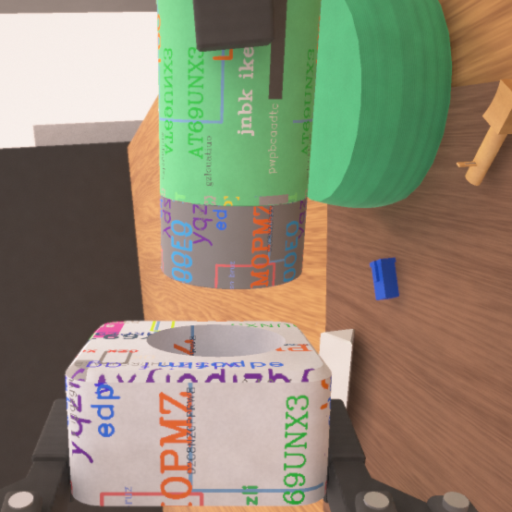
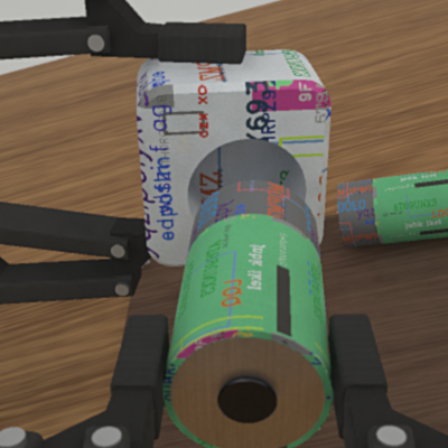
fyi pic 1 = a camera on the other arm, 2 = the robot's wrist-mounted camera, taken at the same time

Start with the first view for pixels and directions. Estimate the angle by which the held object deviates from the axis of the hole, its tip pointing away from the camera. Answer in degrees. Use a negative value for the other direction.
+9
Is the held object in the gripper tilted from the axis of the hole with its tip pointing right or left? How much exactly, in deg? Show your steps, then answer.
Tip at (231, 269)
30 mm back along its center line: (234, 136)
If it were straight, that would be at (232, 136)
The difference has a component of 1.7 px right
At about 4.52 px/mm, that's 1.7 / 4.52 = 0.4 mm
Its rear end leans asin(0.4 / 30) = 1° that way, so its tip points left
Answer: Left, 1°
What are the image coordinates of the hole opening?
(215, 338)
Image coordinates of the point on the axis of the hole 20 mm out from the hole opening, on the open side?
(216, 256)
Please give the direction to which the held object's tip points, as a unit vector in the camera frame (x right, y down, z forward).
[-0.01, 0.93, 0.37]
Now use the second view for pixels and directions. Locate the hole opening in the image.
(247, 194)
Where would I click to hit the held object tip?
(254, 235)
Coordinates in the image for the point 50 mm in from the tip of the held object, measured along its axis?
(249, 360)
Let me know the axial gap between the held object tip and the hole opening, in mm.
16.9 mm
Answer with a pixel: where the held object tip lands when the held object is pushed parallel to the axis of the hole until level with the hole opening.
(247, 205)
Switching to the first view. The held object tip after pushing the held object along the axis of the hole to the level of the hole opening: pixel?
(230, 338)
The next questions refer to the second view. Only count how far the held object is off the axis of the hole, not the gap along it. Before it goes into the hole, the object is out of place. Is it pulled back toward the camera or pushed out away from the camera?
Pushed out
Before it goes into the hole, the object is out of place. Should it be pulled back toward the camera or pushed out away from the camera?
Pulled back
